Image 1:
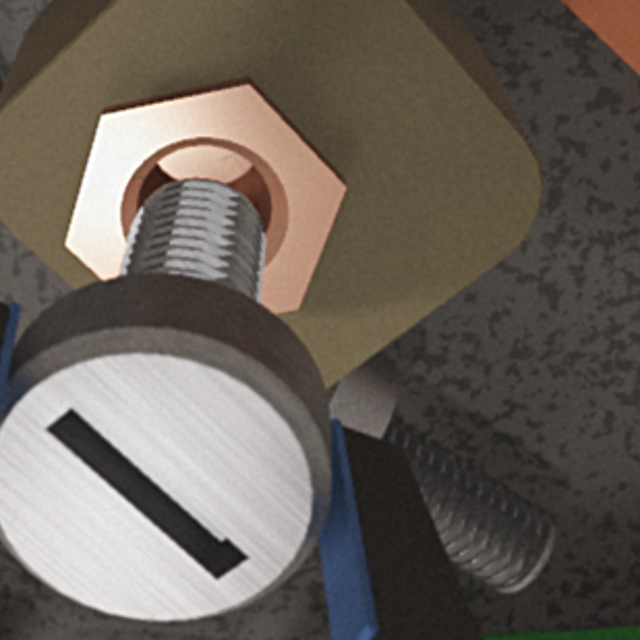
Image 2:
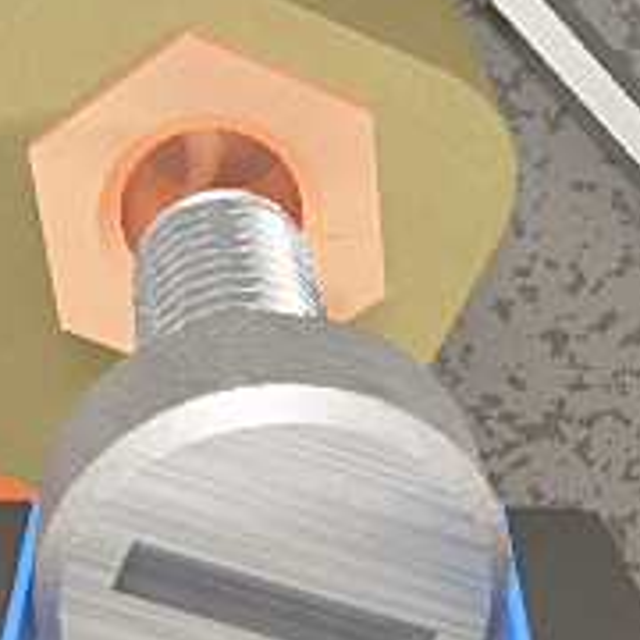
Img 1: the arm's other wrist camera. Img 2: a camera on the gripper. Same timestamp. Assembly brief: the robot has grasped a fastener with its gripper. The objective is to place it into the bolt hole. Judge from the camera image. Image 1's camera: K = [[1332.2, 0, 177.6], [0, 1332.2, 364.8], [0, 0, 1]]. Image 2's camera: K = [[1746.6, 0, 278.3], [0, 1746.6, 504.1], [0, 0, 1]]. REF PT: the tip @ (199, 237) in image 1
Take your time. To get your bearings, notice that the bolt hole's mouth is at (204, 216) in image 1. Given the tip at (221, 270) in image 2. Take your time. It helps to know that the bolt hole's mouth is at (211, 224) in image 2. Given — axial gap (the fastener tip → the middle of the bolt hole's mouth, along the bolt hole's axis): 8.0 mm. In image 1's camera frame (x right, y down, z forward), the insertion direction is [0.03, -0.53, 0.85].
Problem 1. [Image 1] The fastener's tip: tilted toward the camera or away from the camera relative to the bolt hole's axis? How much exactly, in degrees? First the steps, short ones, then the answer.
Tip at (199, 237)
50 mm back along its center line: (151, 483)
If it were straight, that would be at (190, 496)
The difference has a component of 10.8 px toward the camera
At about 9.4 px/mm, that's 10.8 / 9.4 = 1.1 mm
Its back end leans asin(1.1 / 50) = 1° that way, so its tip points away from the camera
So: Away, 1 degree

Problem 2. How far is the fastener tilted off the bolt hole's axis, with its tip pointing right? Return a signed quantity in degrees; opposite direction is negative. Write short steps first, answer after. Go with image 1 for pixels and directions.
Tip at (199, 237)
50 mm back along its center line: (151, 483)
If it were straight, that would be at (190, 496)
The difference has a component of 38.9 px left
At about 11.73 px/mm, that's 38.9 / 11.73 = 3.3 mm
Its back end leans asin(3.3 / 50) = 4° that way, so its tip points right
So: 4

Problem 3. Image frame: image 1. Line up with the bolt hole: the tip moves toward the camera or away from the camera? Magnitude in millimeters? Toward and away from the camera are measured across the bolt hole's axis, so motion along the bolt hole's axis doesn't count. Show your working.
Image 1: tip at (199, 237), bolt hole at (204, 216)
Image 2: tip at (221, 270), bolt hole at (211, 224)
Let g be the gap along the axis, d the offset away from image 1's camera, and s the offset to the right in image 1
s ≈ -0.5 mm
In image 1 it looks 2.4 mm out along the axis: 0.43 g + 0.9 d = 2.4
In image 2 it looks 3.9 mm out along the axis: 0.39 g - 0.85 d + 0.36 s = 3.9
Solving: g = 8.0 mm, d = -1.1 mm
So: Away, 1.1 mm
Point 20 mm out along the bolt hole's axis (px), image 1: (201, 294)
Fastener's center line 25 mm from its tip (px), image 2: (244, 407)
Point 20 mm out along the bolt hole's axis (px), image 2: (210, 321)
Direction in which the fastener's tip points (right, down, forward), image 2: [-0.10, -0.53, 0.84]
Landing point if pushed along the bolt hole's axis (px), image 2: (221, 233)
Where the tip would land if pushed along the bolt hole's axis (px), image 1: (200, 208)
